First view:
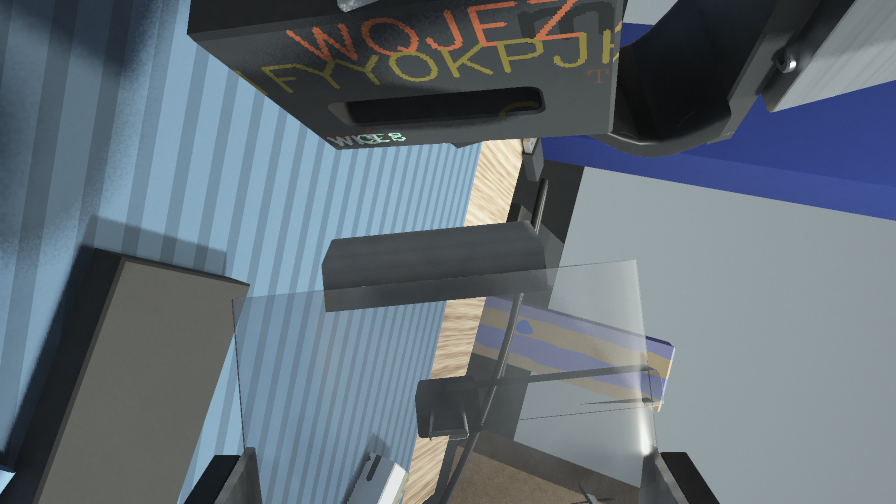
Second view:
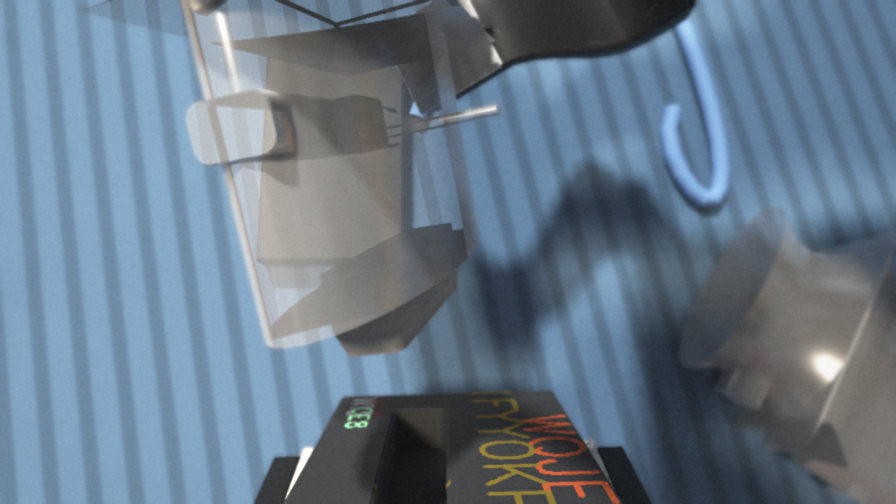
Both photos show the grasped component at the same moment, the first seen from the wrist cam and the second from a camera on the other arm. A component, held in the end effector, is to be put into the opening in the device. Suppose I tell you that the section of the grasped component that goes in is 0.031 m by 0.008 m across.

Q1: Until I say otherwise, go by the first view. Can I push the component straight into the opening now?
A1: No. Swing the component's tail end 8 degrees left and 7 degrees towards the camera, pivoting on its tip. Turn it 16 degrees counterclockwise, as seen from its tail end. Then push it straight in.
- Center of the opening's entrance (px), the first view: [435, 108]
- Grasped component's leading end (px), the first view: [430, 231]
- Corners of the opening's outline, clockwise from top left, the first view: [326, 105], [538, 86], [543, 112], [350, 126]
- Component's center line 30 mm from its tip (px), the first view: [451, 442]
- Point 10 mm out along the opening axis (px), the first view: [432, 173]
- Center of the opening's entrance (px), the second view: [415, 449]
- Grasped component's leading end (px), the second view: [411, 315]
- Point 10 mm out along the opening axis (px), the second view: [413, 378]
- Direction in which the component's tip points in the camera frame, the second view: [0.18, 0.97, 0.17]
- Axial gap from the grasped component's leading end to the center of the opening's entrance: 18.7 mm
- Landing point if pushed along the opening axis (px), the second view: [415, 450]
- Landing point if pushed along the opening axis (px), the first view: [436, 108]
